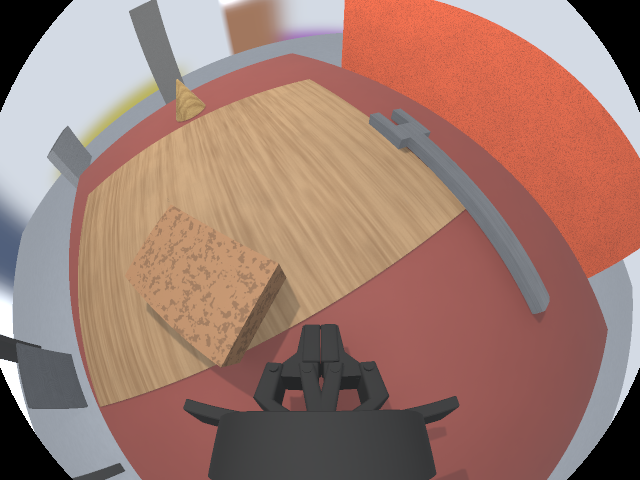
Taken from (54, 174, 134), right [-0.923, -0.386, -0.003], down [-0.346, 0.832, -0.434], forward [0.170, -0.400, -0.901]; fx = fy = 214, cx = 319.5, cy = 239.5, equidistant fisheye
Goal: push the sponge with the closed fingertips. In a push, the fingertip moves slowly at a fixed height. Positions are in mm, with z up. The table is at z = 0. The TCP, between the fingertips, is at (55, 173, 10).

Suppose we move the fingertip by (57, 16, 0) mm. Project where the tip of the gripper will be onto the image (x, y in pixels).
(223, 317)

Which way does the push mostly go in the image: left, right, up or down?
left

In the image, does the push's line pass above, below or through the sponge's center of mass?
Below it

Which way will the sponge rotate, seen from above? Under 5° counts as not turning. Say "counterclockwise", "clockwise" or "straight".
clockwise

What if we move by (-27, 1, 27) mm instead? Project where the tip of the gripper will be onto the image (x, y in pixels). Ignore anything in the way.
(376, 355)

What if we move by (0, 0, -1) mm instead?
(320, 334)

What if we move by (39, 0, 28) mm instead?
(243, 298)

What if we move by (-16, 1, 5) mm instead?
(348, 346)
